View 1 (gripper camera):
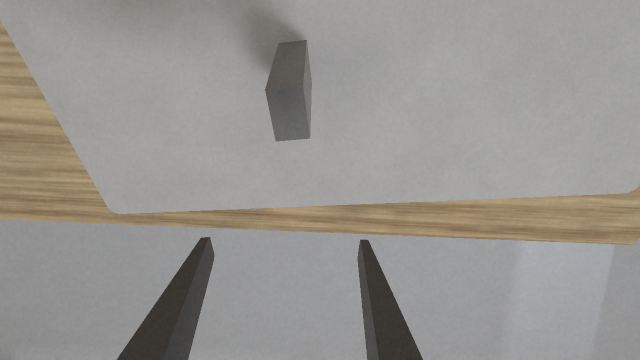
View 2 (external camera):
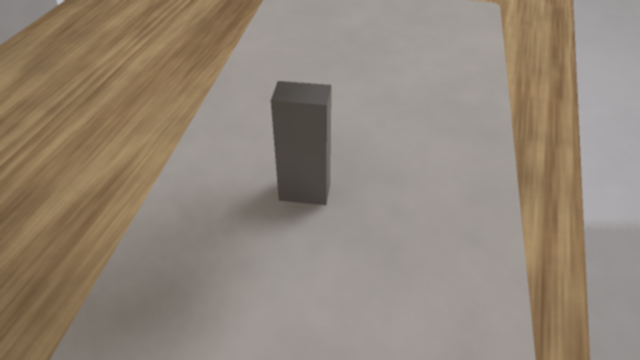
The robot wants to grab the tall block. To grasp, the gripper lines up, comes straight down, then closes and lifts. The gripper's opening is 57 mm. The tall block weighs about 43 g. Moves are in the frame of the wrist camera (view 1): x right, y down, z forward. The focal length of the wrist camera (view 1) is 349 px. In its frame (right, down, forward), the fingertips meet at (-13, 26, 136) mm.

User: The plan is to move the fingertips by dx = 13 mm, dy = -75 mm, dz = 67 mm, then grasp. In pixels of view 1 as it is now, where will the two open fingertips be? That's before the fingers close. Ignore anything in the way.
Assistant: (270, 94) and (368, 96)

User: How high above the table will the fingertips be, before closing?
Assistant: 56 mm

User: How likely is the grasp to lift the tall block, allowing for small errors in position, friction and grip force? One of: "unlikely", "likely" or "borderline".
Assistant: borderline

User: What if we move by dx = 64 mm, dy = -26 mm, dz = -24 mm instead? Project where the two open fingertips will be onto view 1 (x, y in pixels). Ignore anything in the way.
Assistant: (390, 179) and (565, 182)

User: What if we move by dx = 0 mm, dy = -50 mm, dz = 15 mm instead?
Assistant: (223, 123) and (355, 126)

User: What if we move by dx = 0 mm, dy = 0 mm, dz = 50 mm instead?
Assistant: (241, 228) and (348, 229)

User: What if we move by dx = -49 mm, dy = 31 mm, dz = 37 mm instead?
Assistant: (135, 293) and (251, 295)

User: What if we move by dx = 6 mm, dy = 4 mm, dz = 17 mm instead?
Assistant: (238, 247) and (369, 249)

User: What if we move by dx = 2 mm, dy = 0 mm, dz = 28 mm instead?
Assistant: (234, 234) and (356, 236)

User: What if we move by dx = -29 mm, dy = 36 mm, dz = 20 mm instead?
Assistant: (162, 317) and (289, 318)

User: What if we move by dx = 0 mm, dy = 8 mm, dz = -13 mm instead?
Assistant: (200, 276) and (363, 277)
